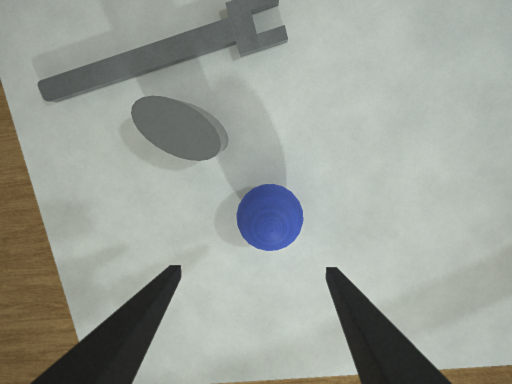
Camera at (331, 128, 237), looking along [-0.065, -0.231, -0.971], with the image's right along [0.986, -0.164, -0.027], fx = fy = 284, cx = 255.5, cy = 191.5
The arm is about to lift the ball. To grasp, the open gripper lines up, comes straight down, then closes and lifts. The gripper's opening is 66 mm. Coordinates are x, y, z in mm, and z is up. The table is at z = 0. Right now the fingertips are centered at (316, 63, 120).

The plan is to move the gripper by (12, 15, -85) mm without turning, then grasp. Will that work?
No.

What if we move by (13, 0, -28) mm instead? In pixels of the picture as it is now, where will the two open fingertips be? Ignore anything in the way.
(218, 241) and (338, 243)

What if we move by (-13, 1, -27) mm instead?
(172, 246) and (292, 247)

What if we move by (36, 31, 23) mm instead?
(244, 210) and (436, 212)
